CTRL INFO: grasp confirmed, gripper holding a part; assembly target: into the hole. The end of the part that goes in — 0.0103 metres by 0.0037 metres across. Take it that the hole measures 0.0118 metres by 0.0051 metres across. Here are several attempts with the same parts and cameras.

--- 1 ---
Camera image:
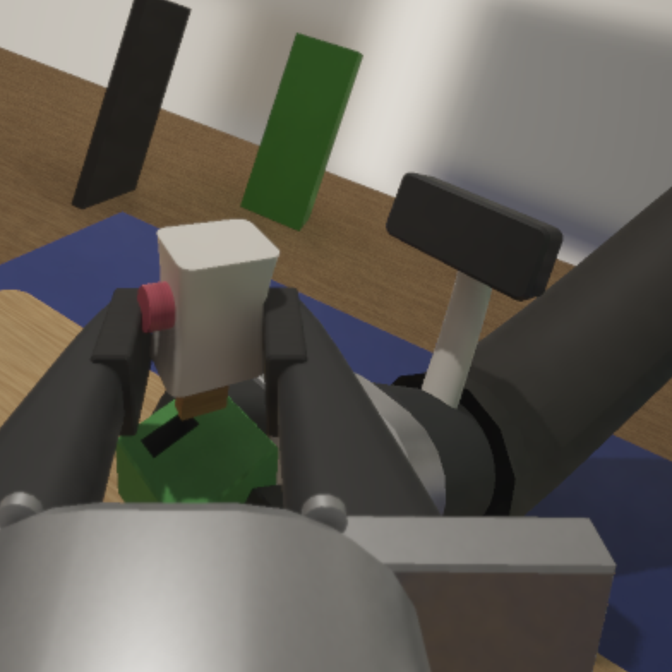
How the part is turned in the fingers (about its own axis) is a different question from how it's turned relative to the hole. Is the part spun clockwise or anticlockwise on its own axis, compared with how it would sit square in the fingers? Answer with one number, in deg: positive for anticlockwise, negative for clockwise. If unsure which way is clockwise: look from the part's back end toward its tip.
27

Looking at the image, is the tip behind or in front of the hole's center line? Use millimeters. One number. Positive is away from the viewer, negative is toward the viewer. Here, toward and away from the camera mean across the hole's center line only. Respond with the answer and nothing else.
1

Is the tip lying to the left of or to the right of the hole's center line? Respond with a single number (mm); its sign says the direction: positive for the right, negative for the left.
6

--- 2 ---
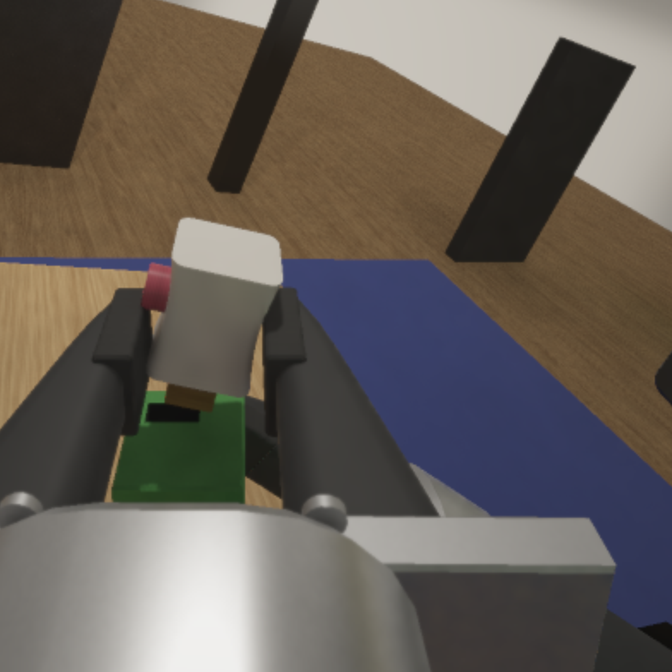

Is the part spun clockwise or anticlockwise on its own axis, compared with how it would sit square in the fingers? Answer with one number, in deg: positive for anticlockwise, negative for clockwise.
0

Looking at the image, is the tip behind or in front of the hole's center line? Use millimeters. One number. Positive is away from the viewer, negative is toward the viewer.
-2

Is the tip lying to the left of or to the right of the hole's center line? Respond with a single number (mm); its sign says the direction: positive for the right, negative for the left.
3

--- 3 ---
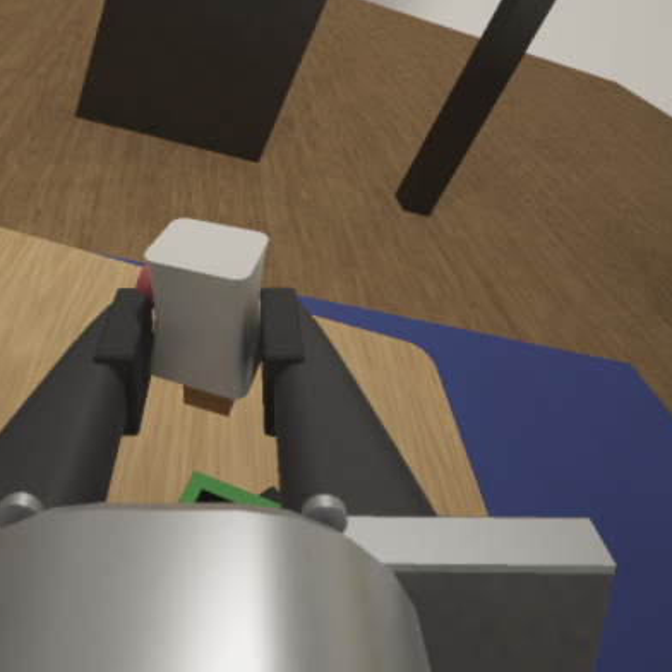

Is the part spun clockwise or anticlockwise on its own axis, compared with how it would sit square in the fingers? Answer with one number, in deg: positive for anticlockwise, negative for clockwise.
-18

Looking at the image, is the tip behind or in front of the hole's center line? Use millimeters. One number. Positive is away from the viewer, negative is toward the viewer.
1

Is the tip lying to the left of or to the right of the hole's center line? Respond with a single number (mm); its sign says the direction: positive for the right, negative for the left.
-2

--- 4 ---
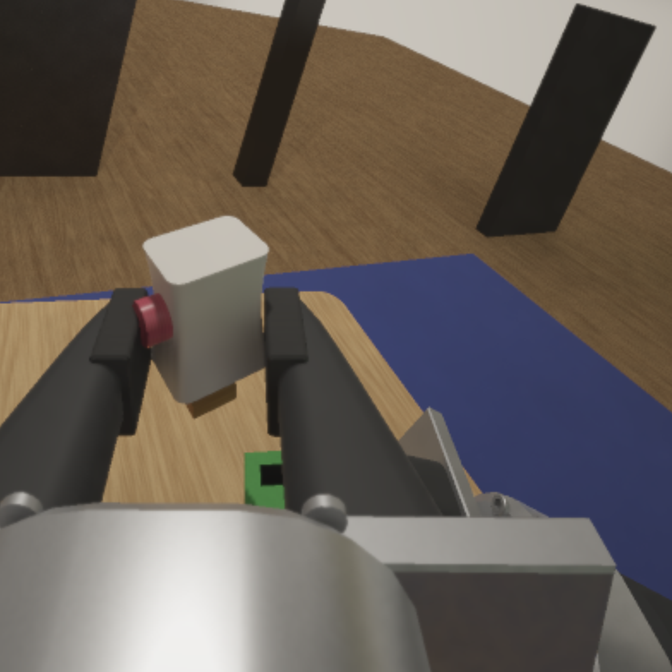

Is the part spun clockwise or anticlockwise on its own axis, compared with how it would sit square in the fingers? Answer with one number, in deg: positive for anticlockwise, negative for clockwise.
31

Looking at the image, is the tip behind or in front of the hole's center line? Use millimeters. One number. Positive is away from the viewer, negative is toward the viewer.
-1

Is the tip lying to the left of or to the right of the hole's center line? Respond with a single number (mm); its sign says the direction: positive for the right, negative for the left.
-14

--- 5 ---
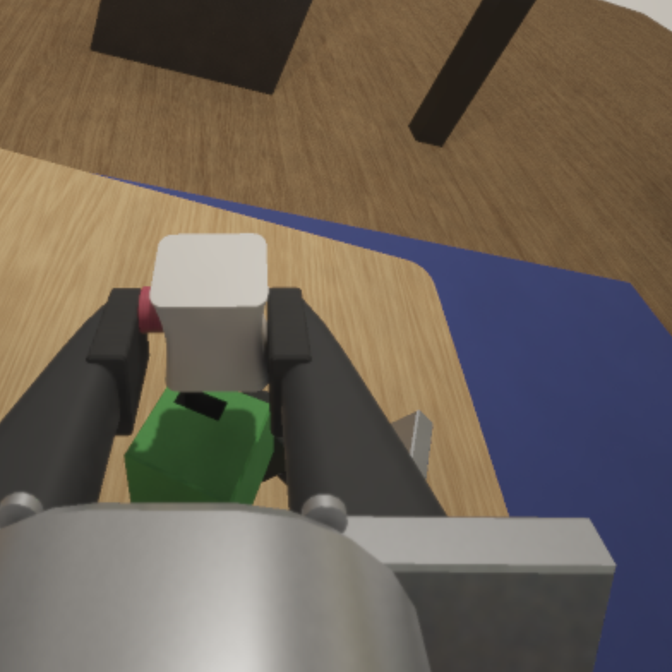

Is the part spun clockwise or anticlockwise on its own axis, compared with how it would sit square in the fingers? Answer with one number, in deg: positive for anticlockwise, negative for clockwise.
0

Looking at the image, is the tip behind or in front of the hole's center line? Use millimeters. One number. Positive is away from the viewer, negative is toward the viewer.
-3

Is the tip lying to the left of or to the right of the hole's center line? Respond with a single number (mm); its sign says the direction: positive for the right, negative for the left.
5

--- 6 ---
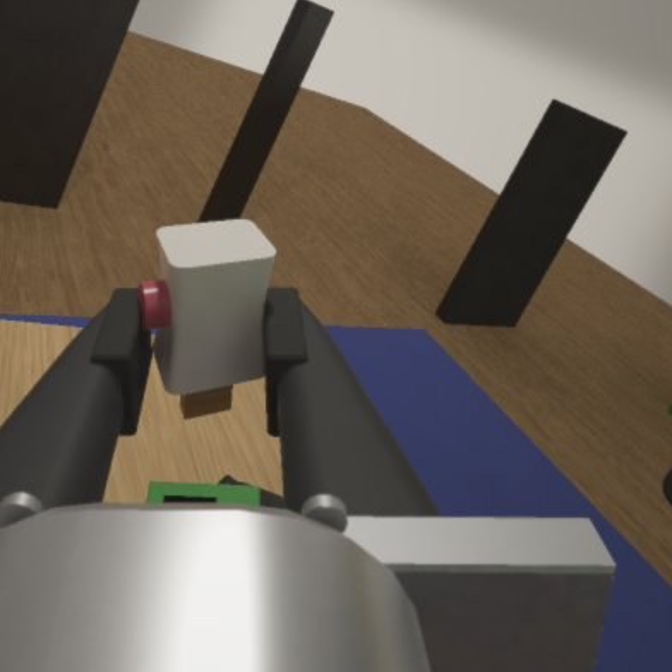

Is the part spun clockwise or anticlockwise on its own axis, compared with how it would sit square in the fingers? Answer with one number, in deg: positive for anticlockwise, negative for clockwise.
21

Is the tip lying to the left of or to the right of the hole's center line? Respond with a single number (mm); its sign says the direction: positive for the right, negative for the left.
3

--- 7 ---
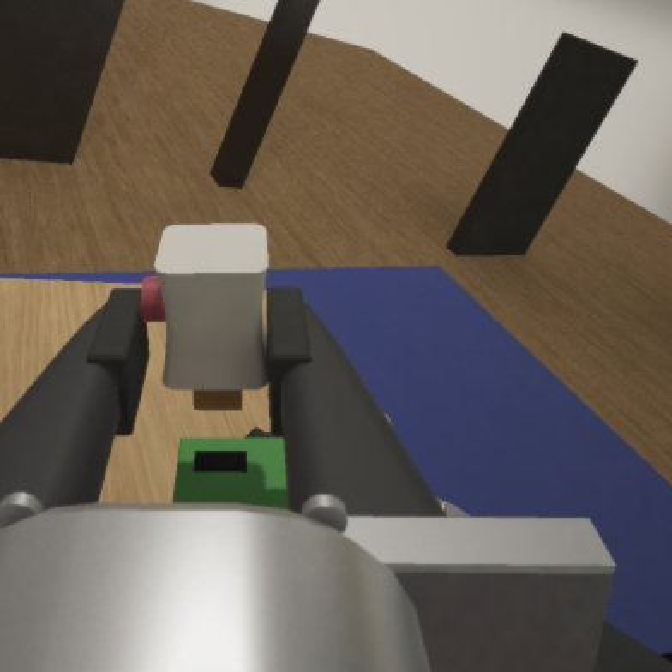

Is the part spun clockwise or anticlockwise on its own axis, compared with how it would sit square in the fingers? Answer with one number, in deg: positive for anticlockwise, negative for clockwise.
0

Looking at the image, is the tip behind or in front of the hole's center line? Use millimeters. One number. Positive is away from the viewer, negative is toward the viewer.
0

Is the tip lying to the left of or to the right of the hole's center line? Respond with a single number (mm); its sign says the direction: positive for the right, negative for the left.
0

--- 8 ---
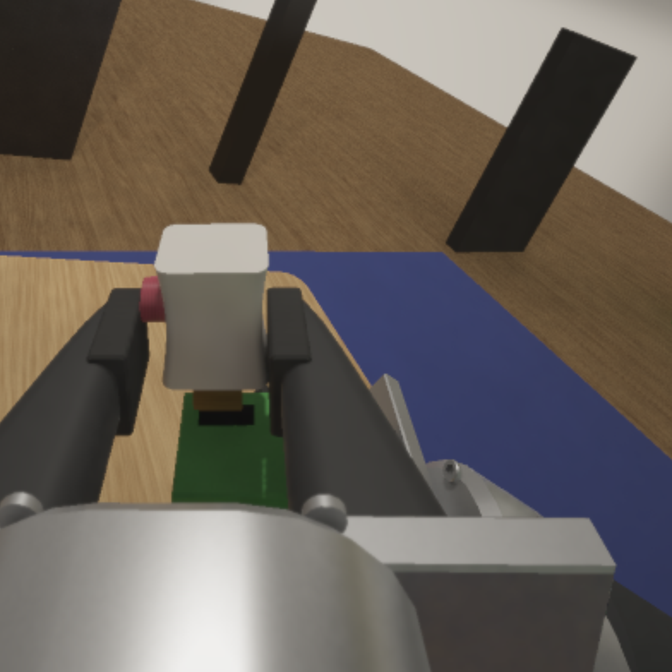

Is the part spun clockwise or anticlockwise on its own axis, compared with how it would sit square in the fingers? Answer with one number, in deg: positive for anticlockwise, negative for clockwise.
0

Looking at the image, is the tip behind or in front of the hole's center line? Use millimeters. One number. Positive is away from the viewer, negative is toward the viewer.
2

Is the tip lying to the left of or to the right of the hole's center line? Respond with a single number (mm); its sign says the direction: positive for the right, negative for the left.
-2
